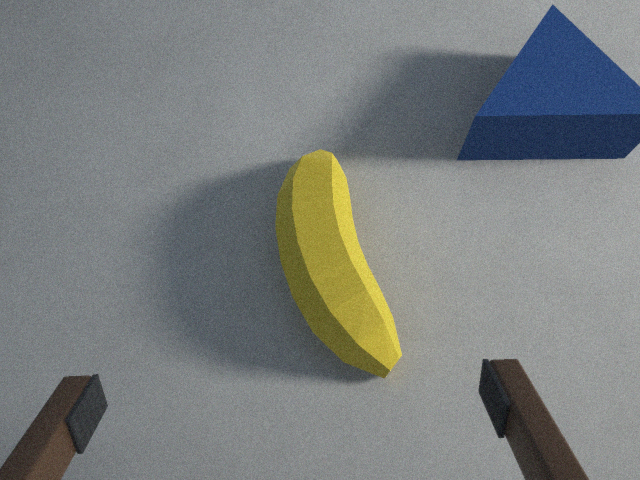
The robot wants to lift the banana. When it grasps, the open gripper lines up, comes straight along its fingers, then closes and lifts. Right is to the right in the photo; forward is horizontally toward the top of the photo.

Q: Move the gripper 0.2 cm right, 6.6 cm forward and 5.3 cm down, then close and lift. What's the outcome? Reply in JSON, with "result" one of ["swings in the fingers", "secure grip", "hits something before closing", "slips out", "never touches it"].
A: {"result": "secure grip"}

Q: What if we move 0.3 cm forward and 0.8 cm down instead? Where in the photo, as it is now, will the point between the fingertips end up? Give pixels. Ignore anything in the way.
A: [294, 374]
